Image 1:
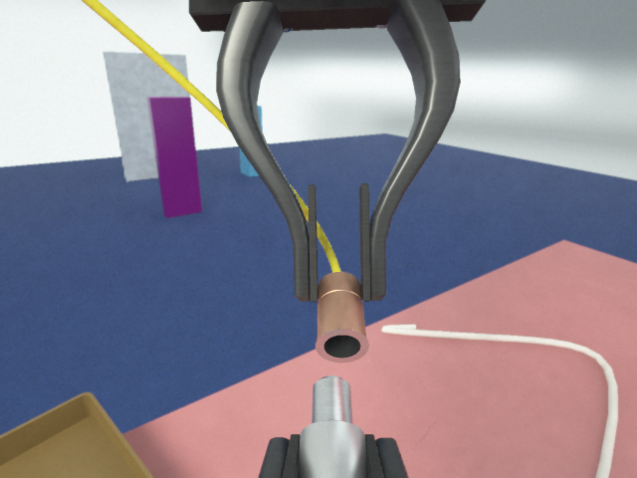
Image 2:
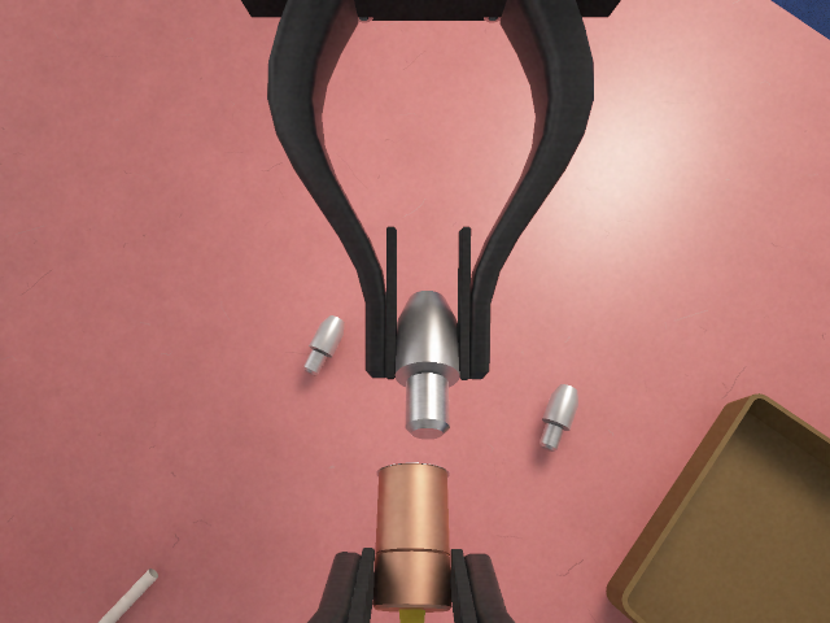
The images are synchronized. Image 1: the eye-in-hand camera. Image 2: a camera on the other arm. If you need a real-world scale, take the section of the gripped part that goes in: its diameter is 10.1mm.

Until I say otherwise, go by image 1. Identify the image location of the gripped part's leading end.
(331, 383)
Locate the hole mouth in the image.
(342, 346)
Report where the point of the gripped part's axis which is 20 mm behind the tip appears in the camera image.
(332, 464)
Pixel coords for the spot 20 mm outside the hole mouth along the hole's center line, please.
(345, 415)
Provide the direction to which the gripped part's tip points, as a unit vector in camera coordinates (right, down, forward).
[0.03, -0.60, 0.80]
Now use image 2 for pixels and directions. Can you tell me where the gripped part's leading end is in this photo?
(427, 433)
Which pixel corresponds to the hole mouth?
(413, 474)
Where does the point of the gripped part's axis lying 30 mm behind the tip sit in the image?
(427, 321)
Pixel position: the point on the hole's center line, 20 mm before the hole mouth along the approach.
(413, 386)
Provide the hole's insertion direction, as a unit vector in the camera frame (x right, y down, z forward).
[-0.01, 0.82, -0.57]
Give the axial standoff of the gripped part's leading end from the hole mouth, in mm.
9.7 mm
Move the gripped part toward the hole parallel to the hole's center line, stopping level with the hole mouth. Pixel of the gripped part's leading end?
(427, 478)
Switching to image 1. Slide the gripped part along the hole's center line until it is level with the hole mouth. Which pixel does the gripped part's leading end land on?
(331, 352)
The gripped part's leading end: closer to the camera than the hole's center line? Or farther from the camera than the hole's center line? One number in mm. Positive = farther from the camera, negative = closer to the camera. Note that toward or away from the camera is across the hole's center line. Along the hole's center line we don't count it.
2.5
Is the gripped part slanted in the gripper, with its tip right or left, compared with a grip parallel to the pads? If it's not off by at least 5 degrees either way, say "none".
none
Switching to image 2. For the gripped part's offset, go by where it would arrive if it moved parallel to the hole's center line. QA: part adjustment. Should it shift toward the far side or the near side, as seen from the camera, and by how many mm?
Near side, 2.7 mm
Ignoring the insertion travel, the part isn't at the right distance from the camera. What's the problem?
It's too far from the camera.
